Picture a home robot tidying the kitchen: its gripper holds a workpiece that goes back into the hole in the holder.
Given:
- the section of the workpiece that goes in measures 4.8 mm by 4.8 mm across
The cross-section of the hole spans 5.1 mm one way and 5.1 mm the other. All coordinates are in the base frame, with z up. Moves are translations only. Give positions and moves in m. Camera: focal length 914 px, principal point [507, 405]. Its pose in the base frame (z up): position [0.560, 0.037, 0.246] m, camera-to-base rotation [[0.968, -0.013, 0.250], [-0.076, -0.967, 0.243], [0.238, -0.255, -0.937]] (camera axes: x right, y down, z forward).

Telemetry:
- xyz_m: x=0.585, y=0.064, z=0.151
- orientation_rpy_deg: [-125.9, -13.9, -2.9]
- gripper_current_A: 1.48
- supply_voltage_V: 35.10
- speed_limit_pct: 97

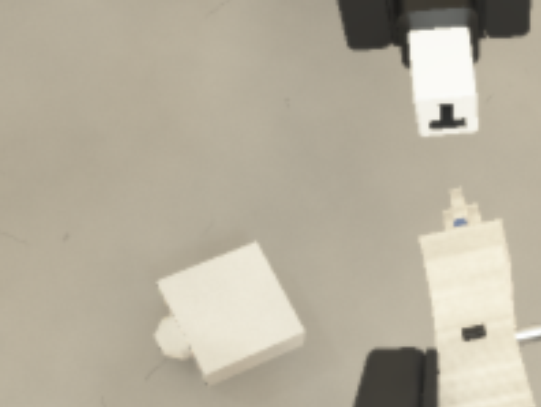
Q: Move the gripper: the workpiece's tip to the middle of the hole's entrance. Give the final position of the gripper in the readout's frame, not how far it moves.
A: x=0.584, y=0.076, z=0.153

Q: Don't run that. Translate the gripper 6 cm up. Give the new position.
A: x=0.585, y=0.064, z=0.211
